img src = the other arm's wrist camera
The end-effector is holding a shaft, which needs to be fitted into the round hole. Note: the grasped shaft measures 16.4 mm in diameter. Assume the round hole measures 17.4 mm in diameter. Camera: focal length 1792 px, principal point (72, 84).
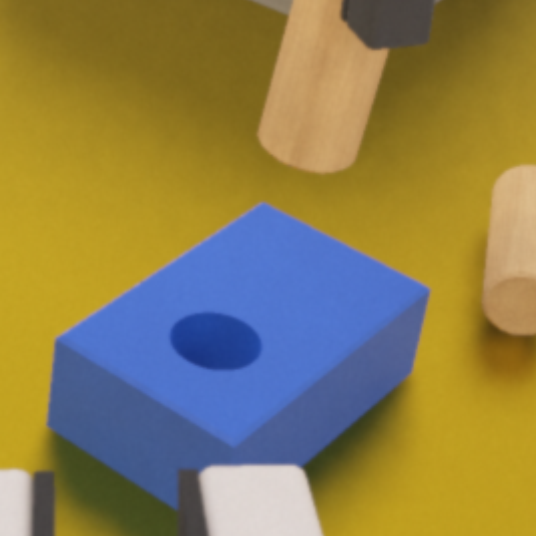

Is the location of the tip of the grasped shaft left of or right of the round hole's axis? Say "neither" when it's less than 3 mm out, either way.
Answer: right
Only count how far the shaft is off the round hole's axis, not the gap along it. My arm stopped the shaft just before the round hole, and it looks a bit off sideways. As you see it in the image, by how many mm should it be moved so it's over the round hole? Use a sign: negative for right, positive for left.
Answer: +9.9 mm
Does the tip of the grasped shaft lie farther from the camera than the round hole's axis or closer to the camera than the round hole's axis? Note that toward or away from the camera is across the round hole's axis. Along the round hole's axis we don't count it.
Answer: closer
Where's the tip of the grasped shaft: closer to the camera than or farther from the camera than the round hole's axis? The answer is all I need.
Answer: closer
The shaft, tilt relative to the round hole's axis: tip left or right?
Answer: left
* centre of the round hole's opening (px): (215, 340)
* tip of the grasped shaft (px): (305, 147)
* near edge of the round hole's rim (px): (210, 369)
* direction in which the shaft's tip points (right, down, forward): [-0.17, 0.85, 0.50]
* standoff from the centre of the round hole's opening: 53.9 mm
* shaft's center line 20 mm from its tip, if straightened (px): (324, 41)
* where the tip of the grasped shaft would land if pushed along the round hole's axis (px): (261, 401)
